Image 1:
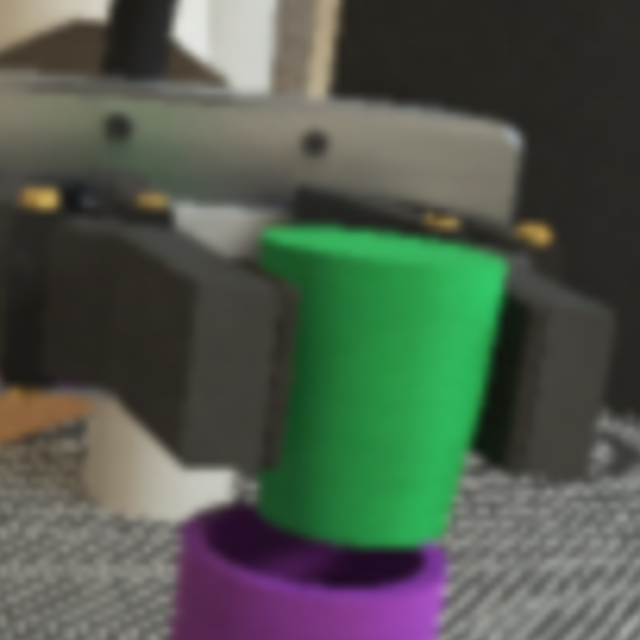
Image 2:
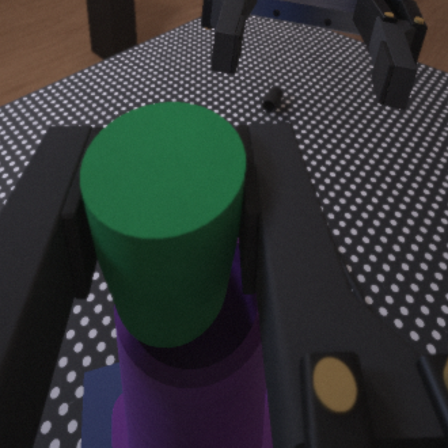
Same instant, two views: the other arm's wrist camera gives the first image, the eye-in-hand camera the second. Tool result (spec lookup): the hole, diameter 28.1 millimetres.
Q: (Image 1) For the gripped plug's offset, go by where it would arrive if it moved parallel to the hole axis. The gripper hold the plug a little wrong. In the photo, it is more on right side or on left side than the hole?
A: Right side
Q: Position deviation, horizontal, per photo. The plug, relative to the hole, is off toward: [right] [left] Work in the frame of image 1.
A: Right
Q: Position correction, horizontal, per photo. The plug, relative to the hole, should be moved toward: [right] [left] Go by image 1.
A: Left
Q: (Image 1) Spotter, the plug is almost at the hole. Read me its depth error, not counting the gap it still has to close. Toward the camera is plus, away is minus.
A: -2.2 mm
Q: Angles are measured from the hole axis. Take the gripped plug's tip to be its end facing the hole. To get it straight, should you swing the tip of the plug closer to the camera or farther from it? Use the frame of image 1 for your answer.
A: farther
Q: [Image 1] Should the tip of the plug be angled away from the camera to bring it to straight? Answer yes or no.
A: yes
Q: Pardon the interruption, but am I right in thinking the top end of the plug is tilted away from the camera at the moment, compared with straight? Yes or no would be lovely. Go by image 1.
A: Yes
